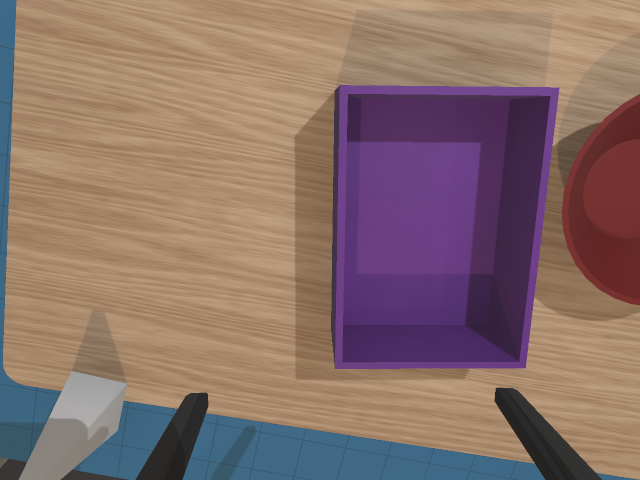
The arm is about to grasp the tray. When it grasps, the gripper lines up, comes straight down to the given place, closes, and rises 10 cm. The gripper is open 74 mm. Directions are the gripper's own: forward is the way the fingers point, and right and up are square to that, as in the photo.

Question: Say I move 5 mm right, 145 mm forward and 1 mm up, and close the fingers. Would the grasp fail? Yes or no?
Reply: No

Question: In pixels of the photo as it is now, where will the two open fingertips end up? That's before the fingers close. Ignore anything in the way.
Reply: [272, 249] and [407, 247]

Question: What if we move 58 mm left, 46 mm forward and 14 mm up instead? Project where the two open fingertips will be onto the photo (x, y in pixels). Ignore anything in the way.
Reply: [62, 290] and [280, 288]

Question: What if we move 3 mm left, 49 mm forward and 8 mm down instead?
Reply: [230, 343] and [436, 340]

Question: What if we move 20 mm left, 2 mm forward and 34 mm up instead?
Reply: [119, 269] and [422, 266]
